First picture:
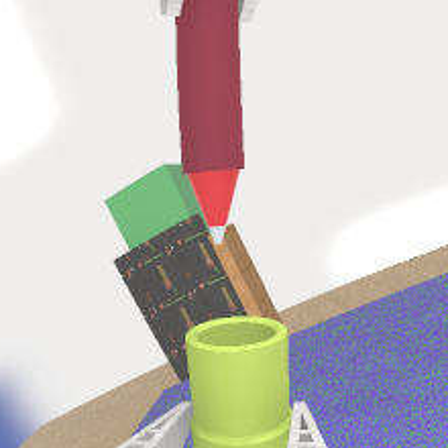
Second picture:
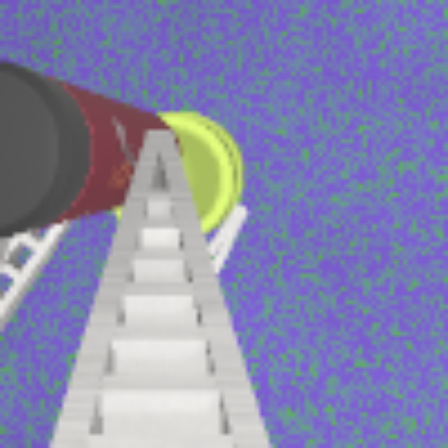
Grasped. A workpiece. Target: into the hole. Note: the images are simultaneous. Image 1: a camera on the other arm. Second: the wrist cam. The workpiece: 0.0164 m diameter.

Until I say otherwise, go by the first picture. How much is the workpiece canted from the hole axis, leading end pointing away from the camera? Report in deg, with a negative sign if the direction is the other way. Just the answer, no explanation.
-0.4
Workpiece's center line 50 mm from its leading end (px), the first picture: [208, 62]
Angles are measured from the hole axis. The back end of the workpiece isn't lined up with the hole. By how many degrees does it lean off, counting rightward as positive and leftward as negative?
-1.6°
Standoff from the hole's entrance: 24.2 mm
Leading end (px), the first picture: [218, 243]
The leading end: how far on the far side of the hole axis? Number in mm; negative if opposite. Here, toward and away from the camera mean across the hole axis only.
4.3
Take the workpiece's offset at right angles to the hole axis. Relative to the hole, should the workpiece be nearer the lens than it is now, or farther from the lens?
Nearer
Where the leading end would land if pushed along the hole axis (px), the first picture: [223, 327]
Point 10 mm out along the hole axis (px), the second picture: [164, 180]
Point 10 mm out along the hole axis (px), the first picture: [234, 296]
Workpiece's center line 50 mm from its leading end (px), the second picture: [107, 154]
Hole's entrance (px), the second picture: [168, 179]
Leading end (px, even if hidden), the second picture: [150, 156]
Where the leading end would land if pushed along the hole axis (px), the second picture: [162, 155]
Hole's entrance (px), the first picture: [236, 331]
